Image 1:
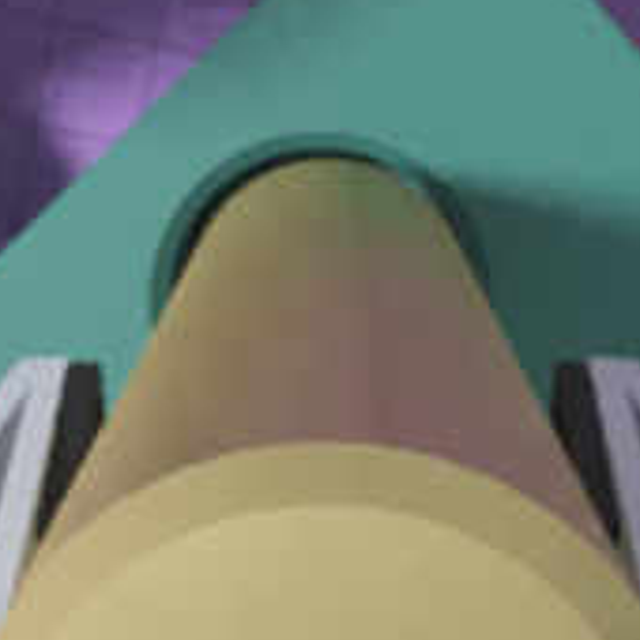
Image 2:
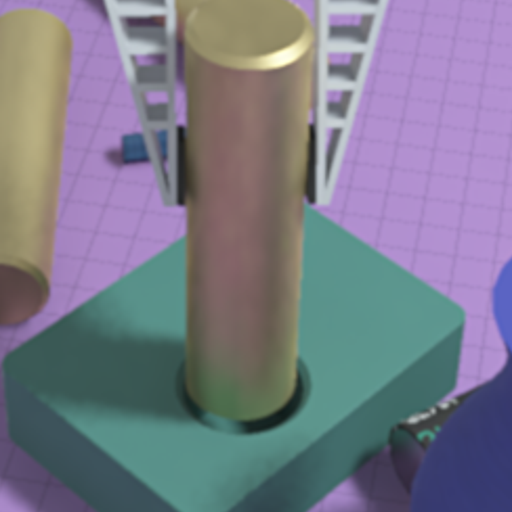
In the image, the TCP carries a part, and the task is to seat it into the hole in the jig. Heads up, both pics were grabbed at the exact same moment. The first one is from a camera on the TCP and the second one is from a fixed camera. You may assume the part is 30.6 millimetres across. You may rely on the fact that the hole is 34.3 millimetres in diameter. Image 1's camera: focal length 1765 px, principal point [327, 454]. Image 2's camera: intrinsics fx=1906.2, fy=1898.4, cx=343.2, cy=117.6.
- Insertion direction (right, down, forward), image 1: [0.00, -0.25, 0.97]
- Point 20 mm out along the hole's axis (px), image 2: [244, 334]
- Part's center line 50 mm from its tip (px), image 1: [328, 398]
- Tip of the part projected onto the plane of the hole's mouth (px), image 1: [328, 295]
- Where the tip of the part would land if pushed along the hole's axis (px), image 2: [240, 386]
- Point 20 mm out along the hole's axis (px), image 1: [320, 340]
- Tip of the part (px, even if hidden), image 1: [328, 297]
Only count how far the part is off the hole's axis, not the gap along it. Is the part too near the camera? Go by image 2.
Yes
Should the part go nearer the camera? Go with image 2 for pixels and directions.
No
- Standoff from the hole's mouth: 1.3 mm
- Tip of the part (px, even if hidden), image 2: [240, 383]
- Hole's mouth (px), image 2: [243, 383]
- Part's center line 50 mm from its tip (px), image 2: [243, 255]
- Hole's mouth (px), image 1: [321, 305]
